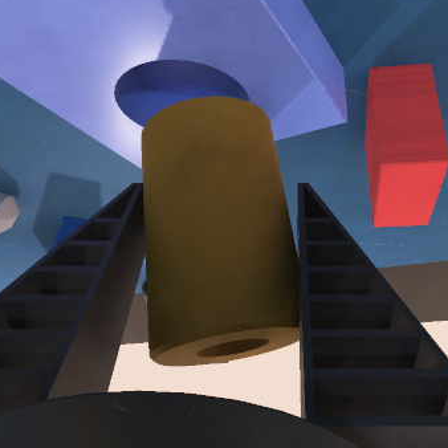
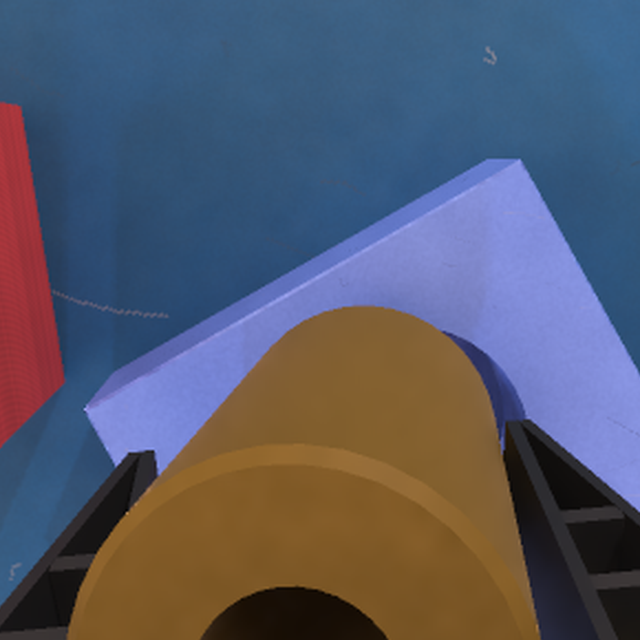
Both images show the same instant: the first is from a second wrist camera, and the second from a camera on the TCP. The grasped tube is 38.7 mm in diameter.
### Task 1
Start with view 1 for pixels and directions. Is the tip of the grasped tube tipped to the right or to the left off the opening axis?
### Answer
Left
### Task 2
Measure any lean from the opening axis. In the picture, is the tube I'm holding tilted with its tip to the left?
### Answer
Yes
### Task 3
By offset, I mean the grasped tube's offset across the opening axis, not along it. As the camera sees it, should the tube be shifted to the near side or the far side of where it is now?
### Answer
the near side
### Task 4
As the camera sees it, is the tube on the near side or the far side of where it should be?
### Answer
the far side
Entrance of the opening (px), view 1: (183,103)
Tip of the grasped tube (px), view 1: (207,135)
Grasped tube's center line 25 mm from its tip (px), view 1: (216,211)
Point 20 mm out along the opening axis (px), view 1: (176,161)
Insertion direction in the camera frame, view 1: [0.00, -0.85, 0.53]
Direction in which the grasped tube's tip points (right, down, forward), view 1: [-0.18, -0.83, 0.52]
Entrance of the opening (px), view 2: (407,451)
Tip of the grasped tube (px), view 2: (366,434)
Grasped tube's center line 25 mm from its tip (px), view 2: (347,505)
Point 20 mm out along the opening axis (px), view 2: (428,504)
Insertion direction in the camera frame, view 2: [-0.07, 0.02, 1.00]
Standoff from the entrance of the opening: 7.6 mm
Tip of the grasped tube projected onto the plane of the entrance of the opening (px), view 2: (361,418)
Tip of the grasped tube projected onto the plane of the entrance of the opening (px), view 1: (209,114)
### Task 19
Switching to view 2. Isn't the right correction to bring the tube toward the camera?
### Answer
No
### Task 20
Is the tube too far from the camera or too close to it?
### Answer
Too close to the camera, by 7.5 mm.
